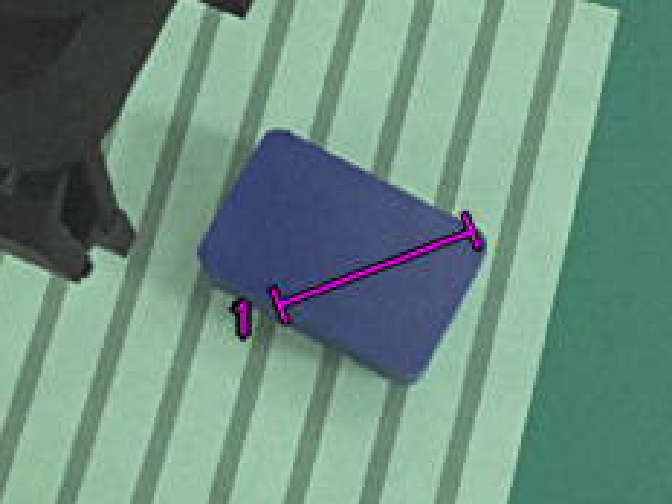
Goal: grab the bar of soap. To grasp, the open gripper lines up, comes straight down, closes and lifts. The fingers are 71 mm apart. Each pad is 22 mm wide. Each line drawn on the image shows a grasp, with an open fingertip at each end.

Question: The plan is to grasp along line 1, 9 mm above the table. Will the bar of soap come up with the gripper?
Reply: No
